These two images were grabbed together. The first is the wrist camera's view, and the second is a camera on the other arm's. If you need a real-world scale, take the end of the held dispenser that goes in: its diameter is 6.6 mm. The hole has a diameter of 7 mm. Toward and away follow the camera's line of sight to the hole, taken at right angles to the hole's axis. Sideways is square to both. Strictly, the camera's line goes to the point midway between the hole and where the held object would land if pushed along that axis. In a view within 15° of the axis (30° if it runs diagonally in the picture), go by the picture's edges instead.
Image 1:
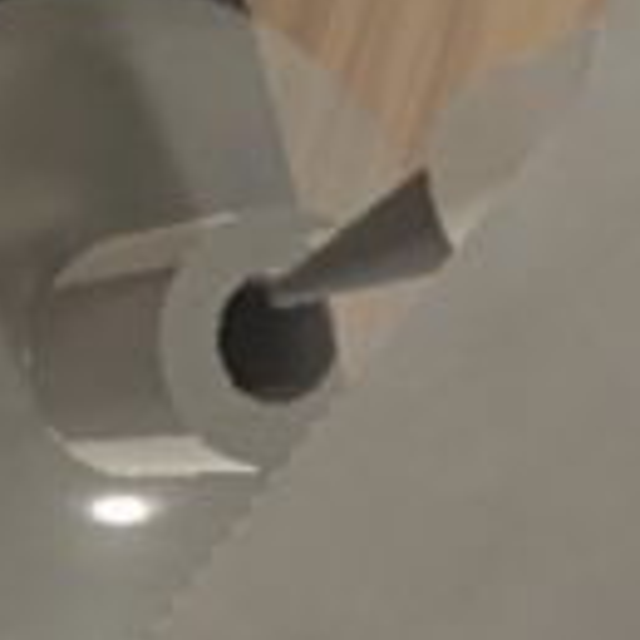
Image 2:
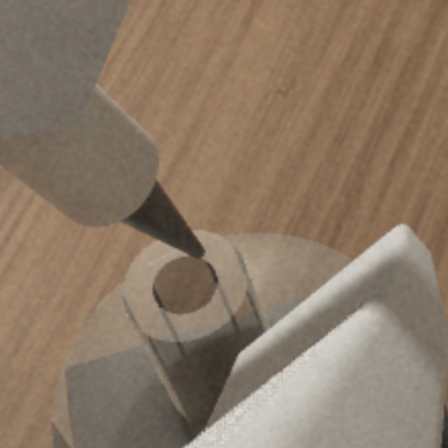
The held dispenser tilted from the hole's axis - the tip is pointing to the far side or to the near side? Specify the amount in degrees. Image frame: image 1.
Near side, 11°
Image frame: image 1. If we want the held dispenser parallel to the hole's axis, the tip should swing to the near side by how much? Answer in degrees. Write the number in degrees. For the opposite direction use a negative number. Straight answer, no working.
-11
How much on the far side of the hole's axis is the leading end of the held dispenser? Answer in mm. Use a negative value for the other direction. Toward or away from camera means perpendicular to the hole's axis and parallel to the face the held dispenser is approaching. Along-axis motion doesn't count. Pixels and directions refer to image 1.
-4
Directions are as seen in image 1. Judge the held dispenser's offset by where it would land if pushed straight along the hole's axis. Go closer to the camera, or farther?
Farther.
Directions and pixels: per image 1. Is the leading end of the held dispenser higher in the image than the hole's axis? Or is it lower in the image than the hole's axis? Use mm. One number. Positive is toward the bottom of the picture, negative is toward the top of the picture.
-2
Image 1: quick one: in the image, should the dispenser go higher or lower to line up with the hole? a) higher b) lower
b
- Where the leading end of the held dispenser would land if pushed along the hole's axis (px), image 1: x=212, y=303
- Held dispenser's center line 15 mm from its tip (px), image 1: x=444, y=217
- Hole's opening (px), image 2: x=184, y=284
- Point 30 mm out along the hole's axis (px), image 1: x=526, y=304
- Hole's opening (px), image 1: x=278, y=335
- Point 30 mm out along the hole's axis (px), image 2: x=111, y=122
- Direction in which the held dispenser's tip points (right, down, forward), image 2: [0.33, 0.41, 0.85]
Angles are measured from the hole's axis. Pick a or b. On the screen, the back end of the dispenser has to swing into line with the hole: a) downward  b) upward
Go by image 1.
a
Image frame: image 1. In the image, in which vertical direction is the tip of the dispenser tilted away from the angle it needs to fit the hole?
Down
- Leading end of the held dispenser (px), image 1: x=279, y=293
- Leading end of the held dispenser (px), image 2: x=199, y=252
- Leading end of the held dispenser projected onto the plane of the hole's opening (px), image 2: x=218, y=297
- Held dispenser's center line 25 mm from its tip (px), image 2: x=87, y=156
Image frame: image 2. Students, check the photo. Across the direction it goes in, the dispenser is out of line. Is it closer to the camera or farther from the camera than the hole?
Closer
